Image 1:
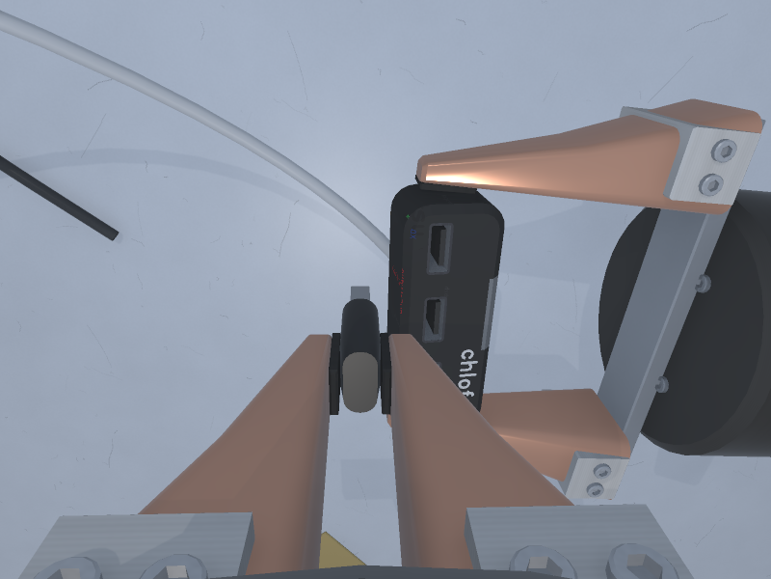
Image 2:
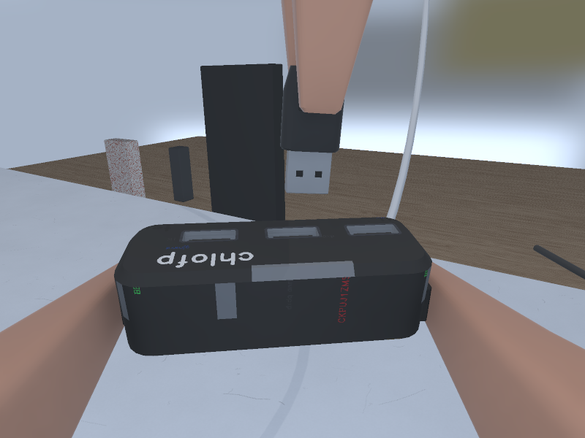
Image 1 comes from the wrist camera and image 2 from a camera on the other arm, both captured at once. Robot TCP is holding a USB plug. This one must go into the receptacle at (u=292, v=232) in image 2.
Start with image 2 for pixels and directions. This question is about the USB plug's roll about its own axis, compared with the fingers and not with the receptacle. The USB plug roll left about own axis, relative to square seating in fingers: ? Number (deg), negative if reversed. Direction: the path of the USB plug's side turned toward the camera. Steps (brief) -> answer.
Across its tip, its midline runs from (285, 191) to (326, 192)
Square in the fingers, that would run from (285, 191) to (326, 192)
So it's rolled about 0°
=> 0

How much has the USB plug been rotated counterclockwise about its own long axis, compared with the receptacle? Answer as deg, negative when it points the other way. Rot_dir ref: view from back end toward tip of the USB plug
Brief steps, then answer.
Across its tip, its midline runs from (285, 191) to (326, 192)
Matched to the receptacle, that would run from (285, 191) to (326, 192)
So it's rolled about 0°
=> 0

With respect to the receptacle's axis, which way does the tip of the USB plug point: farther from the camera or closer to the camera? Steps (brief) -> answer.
Tip at (306, 191)
20 mm back along its center line: (311, 120)
If it were straight, that would be at (309, 121)
The difference has a component of 2.1 px farther from the camera
At about 0.84 px/mm, that's 2.1 / 0.84 = 2.5 mm
Its back end leans asin(2.5 / 20) = 7° that way, so its tip points closer to the camera
=> closer

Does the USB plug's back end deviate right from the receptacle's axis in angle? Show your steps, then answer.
Tip at (306, 191)
20 mm back along its center line: (311, 120)
If it were straight, that would be at (309, 121)
The difference has a component of 3.0 px right
At about 3.76 px/mm, that's 3.0 / 3.76 = 0.8 mm
Its back end leans asin(0.8 / 20) = 2° that way, so its tip points left
=> yes

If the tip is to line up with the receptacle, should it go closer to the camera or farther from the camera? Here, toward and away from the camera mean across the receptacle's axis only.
closer

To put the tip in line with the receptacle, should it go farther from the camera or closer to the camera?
closer

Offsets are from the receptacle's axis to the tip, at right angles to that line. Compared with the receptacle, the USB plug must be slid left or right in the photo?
Left

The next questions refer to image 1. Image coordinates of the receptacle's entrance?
(434, 320)

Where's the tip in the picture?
(360, 308)

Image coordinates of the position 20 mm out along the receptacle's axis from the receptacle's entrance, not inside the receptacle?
(456, 363)

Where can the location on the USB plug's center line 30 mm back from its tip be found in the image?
(360, 373)

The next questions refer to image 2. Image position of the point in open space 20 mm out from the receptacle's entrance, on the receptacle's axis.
(294, 152)

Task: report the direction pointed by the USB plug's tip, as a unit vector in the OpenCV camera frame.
[-0.07, 0.94, 0.32]

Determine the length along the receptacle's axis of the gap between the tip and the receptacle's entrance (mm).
2.4 mm

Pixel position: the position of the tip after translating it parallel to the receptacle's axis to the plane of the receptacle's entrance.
(305, 199)

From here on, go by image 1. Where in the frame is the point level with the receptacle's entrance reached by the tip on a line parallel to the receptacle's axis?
(359, 303)
